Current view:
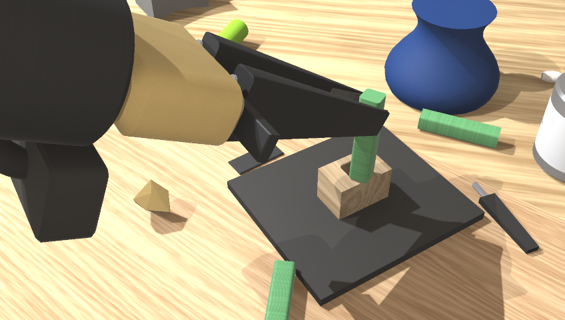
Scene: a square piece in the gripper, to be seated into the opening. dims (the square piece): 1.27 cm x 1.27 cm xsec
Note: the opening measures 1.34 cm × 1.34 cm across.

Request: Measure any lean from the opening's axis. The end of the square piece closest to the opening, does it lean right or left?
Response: It leans left.

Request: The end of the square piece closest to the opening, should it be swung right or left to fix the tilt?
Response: It should be swung right.

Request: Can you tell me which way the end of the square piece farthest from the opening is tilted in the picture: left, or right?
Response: Right

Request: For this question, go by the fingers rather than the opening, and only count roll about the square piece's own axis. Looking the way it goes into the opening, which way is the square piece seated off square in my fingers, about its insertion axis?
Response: Counterclockwise

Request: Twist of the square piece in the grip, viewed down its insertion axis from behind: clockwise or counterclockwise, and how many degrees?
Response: Counterclockwise 29°

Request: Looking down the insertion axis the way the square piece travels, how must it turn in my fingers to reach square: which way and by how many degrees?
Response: Clockwise, 29 degrees

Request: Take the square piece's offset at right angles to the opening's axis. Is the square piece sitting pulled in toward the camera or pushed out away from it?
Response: Pulled in toward the camera, 6 mm.

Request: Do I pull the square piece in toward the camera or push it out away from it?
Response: Push it out away from the camera, 6 mm.

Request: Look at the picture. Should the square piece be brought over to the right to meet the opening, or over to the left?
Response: left

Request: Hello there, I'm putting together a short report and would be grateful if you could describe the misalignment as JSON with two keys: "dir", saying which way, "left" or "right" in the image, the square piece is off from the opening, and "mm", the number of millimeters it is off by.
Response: {"dir": "right", "mm": 5}

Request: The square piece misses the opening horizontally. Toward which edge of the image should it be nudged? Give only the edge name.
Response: left

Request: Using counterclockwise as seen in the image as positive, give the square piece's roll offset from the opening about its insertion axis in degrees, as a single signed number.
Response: 29

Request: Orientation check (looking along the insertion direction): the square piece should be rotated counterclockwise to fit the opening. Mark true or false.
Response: False

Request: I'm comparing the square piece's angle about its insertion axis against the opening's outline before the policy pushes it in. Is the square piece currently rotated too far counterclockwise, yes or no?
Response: Yes.

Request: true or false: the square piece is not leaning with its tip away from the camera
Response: true
